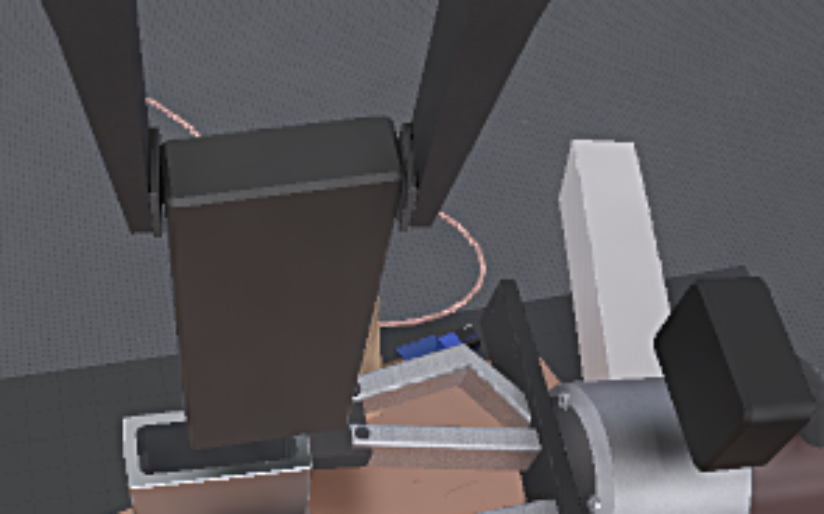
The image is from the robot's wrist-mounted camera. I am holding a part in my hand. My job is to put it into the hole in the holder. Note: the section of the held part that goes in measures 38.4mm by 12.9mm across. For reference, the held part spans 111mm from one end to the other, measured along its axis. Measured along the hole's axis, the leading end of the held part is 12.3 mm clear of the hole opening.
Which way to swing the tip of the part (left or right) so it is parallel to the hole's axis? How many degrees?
1 degree right
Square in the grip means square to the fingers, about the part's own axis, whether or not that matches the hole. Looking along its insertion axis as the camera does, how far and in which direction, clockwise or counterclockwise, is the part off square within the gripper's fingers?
It's 7° counterclockwise off square in the fingers.
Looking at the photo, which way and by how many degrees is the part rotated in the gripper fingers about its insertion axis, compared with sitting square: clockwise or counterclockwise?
counterclockwise, 7°
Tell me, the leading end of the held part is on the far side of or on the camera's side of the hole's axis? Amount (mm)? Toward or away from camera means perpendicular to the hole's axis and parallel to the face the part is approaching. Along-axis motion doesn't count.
0.2 mm to the far side
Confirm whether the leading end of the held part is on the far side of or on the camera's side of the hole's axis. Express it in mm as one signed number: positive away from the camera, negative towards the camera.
0.2
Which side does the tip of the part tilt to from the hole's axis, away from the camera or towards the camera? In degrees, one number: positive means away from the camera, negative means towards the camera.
7
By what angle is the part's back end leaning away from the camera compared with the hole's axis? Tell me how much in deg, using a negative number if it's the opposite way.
-7
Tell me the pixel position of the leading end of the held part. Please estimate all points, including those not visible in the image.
[265, 416]
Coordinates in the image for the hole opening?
[215, 442]
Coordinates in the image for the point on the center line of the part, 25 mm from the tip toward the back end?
[268, 374]
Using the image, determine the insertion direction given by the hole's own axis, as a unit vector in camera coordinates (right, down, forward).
[0.01, 0.60, 0.80]
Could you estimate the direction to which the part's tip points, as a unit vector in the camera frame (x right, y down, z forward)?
[-0.02, 0.50, 0.87]
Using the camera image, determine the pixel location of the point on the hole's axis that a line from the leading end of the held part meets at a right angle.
[214, 418]
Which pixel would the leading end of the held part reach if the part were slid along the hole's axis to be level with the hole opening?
[265, 439]
